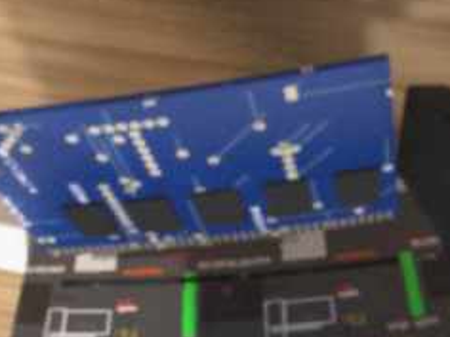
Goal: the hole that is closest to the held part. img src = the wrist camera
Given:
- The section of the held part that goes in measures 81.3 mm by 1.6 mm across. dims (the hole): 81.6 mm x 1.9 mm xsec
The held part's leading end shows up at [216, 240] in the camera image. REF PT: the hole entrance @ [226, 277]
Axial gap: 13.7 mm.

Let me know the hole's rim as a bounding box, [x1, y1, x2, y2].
[67, 257, 392, 286]

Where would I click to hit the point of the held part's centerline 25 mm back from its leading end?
[188, 184]

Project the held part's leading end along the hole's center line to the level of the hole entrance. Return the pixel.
[224, 272]

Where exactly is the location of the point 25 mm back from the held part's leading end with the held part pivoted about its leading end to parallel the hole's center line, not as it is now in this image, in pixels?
[200, 169]

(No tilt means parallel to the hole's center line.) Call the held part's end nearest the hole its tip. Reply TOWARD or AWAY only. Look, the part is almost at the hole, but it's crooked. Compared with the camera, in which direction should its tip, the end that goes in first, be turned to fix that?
TOWARD

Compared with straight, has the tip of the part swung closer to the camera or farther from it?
farther

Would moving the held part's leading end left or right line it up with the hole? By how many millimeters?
0 mm

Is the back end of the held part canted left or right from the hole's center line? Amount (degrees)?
7° left

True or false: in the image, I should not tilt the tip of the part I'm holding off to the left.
False

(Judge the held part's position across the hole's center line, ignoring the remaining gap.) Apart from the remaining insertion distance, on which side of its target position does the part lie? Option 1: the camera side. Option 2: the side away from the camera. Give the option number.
2

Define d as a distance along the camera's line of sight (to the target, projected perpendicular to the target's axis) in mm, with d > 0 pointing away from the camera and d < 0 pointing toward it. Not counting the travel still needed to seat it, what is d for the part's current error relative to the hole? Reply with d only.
1
